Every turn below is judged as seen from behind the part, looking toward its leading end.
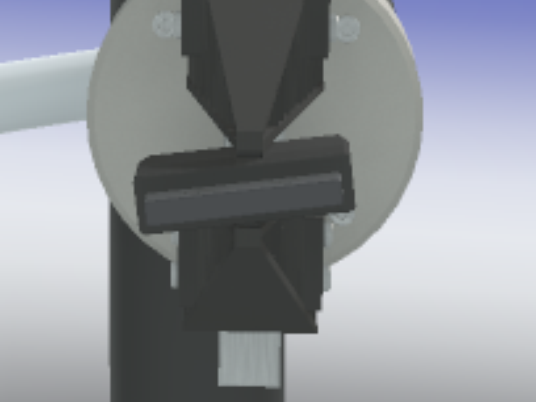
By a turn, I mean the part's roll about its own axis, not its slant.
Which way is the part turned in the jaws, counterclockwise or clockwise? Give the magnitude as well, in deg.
clockwise, 8 degrees
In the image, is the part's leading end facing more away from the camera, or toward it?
toward
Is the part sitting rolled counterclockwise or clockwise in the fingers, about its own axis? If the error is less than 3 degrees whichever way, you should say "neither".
clockwise
